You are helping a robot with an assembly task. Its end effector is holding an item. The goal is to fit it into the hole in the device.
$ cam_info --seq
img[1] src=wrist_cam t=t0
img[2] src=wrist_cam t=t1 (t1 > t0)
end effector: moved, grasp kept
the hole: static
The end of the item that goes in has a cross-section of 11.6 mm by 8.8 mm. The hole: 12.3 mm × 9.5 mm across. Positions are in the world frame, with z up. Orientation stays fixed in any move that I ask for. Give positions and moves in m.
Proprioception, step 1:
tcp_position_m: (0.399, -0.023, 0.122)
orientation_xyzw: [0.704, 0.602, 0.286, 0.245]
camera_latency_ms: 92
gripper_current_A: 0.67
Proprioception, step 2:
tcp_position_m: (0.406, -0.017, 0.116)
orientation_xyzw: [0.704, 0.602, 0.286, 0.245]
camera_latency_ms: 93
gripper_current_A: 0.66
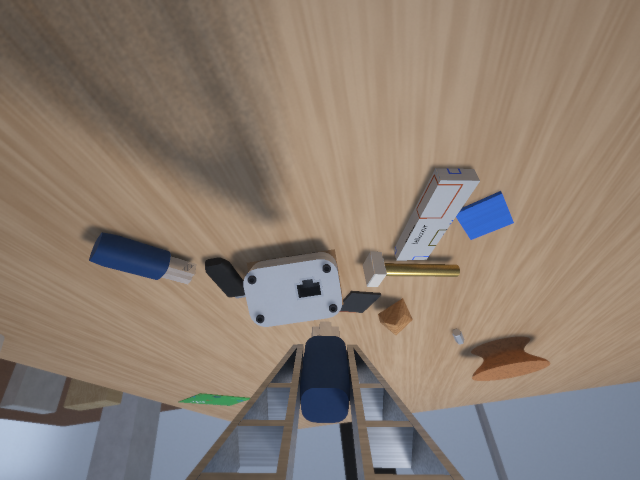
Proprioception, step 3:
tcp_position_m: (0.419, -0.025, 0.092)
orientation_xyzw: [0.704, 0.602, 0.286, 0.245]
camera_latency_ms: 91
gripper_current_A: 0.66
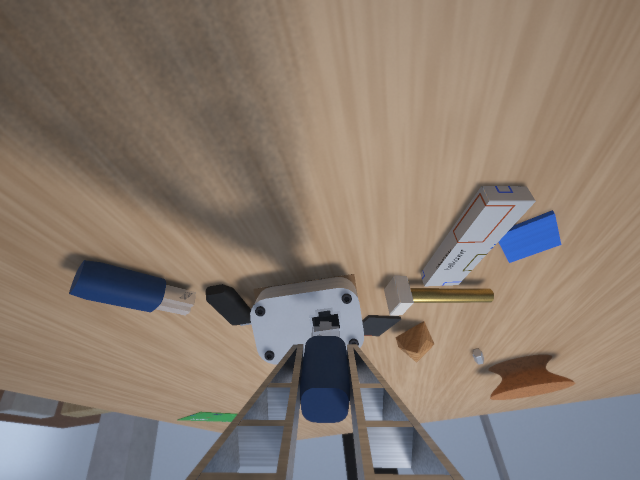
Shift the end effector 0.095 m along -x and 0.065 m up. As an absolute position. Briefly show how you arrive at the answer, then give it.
Now at (0.419, -0.025, 0.092)
Move by (-0.095, 0.000, 0.065)
x: 0.419 - 0.095 = 0.324
y: -0.025 + 0.000 = -0.025
z: 0.092 + 0.065 = 0.157
So: (0.324, -0.025, 0.157)

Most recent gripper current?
0.66 A

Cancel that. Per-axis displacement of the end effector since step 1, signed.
(0.020, -0.002, -0.030)
